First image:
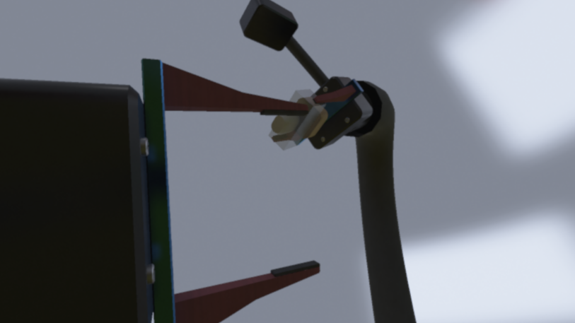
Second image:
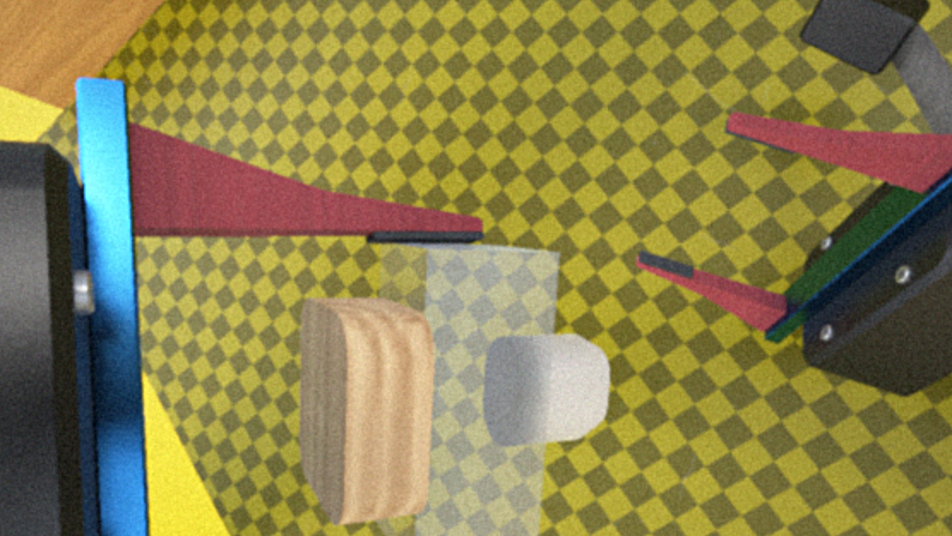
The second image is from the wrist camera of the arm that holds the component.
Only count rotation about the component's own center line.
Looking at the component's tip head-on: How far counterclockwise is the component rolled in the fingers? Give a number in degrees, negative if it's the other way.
13

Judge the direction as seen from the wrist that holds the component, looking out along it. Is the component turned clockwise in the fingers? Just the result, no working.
Yes

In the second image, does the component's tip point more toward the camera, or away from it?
Away

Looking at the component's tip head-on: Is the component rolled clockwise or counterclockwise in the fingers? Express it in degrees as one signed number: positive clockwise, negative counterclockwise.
-13

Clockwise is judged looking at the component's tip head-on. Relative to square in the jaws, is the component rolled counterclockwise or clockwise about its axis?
Counterclockwise
